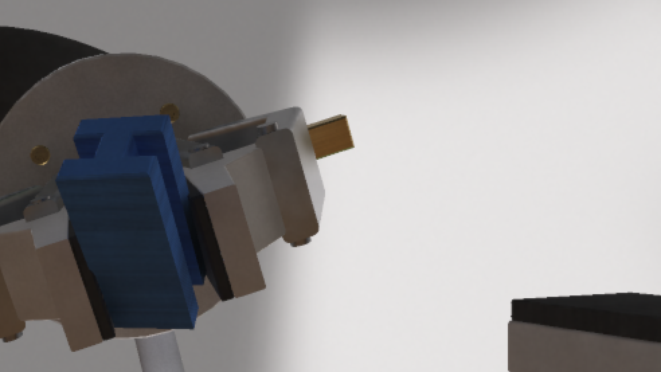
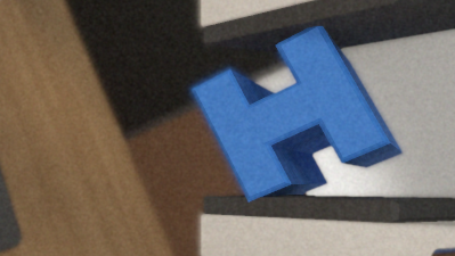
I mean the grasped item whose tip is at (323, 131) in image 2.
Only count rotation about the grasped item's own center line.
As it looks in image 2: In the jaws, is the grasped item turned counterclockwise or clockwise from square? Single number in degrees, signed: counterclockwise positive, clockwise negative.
25

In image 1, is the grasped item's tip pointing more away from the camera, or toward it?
toward

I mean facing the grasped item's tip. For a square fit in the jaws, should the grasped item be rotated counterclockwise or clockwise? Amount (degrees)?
counterclockwise, 25 degrees

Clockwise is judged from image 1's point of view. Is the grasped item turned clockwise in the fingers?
yes

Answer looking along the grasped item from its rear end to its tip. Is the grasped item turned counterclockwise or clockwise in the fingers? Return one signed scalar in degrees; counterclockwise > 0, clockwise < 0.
25
